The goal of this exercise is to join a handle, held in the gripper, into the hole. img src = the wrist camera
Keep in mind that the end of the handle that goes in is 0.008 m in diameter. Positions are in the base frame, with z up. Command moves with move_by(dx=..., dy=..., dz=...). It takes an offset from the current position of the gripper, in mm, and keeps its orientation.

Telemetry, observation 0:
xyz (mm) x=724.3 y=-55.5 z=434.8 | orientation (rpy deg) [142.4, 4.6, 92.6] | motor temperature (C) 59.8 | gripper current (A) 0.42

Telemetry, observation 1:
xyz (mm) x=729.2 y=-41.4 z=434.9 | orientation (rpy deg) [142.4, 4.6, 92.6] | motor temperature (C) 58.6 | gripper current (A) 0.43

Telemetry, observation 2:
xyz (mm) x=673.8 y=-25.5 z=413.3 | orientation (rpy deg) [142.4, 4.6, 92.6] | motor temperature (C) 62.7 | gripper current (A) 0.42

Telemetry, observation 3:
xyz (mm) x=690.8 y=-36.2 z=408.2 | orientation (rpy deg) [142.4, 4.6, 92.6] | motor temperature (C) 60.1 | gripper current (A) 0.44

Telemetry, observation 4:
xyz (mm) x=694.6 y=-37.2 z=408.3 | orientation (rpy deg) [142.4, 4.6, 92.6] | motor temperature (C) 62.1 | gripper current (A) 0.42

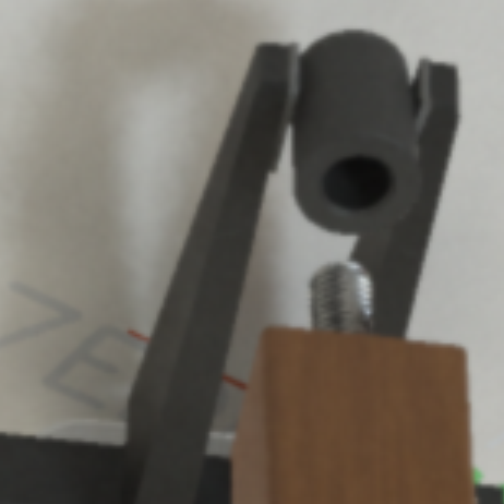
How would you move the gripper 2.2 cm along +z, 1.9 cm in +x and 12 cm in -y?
move_by(dx=19.0, dy=-120.0, dz=22.0)

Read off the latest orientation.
[142.4, 4.6, 92.6]

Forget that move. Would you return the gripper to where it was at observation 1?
move_by(dx=34.6, dy=-4.2, dz=26.6)
